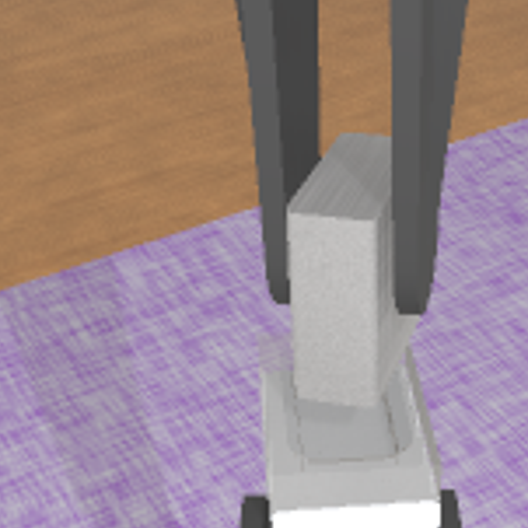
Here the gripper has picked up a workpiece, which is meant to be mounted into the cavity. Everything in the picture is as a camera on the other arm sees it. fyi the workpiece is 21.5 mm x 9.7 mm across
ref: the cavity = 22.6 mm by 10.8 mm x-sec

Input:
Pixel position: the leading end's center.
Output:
[360, 354]

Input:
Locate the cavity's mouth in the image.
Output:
[342, 394]

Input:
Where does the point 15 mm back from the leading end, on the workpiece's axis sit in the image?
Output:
[358, 237]

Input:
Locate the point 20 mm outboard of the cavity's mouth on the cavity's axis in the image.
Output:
[339, 238]

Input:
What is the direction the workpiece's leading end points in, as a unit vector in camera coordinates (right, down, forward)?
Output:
[0.01, 0.80, 0.60]

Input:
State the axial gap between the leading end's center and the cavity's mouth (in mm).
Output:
4.0 mm

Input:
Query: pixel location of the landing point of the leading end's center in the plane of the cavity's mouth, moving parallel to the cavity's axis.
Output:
[360, 384]

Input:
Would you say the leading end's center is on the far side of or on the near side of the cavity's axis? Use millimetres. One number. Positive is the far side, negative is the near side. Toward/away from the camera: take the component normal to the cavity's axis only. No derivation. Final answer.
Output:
2.3

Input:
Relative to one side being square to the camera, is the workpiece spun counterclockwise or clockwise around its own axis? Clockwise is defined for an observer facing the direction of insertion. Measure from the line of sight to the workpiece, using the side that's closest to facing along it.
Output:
Clockwise

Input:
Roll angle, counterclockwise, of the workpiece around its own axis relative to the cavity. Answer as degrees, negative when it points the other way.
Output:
-22

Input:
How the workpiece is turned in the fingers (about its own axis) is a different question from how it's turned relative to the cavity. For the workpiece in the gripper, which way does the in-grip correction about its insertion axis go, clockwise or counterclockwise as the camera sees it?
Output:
counterclockwise

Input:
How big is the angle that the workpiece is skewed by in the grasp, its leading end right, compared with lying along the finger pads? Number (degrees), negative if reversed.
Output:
0

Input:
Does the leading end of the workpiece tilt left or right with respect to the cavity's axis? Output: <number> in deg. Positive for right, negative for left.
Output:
0
